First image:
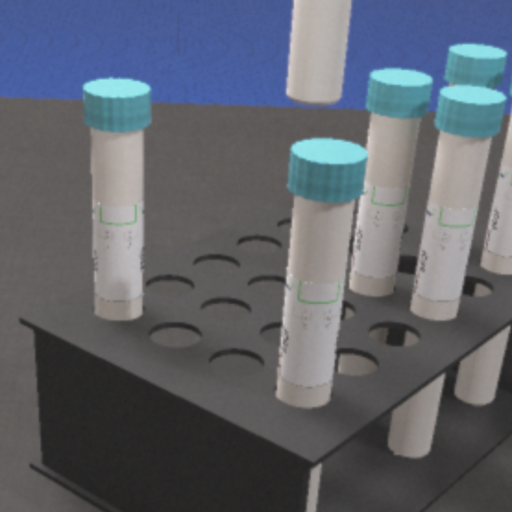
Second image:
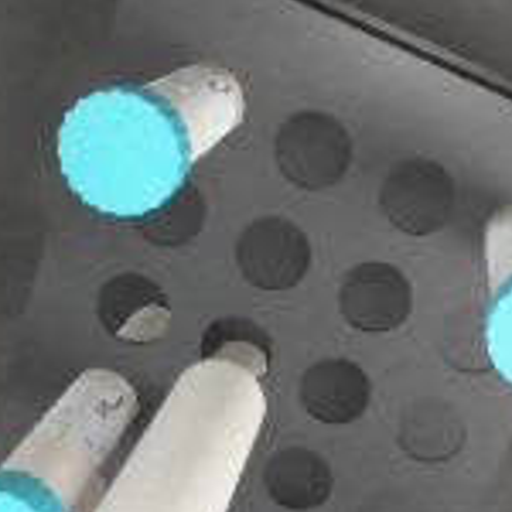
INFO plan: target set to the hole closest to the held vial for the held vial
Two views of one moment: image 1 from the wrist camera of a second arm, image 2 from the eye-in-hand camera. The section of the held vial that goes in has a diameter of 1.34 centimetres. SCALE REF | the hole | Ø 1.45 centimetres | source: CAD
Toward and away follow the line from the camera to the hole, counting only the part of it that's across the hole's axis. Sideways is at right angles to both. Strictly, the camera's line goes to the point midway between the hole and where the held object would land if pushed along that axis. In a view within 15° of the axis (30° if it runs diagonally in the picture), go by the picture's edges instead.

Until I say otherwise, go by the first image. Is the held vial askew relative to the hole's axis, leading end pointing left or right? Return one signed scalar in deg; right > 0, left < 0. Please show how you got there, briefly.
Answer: Leading end at [313, 98]
10 mm back along its center line: [317, 56]
If it were straight, that would be at [317, 56]
The difference has a component of 0.0 px left
At about 4.17 px/mm, that's 0.0 / 4.17 = 0.0 mm
Its back end leans asin(0.0 / 10) = 0° that way
Answer: 0
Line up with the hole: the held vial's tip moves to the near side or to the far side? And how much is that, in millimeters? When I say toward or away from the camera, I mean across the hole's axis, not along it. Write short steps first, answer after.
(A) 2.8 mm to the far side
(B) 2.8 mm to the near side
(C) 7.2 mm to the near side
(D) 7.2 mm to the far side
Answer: The first image: leading end at [313, 98], hole at [286, 334]
The second image: leading end at [220, 400], hole at [273, 254]
Let g be the gap along the axis, d the offset away from the first image's camera, and s the offset to the right in the first image
s ≈ 1.2 mm
In the first image it looks 58.1 mm out along the axis: 0.88 g + 0.47 d = 58.1
In the second image it looks 4.0 mm across the axis (right is positive): 0.68 d - 0.73 s = 4.0
Solving: g = 62.2 mm, d = 7.2 mm
Answer: C
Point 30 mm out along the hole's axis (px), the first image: [295, 231]
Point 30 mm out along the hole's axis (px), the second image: [249, 295]
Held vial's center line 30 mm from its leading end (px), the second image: [177, 483]
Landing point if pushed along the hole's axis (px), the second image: [275, 290]
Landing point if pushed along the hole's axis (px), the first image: [291, 322]
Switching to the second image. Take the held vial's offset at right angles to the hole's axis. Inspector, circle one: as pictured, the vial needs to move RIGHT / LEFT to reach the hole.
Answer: Left
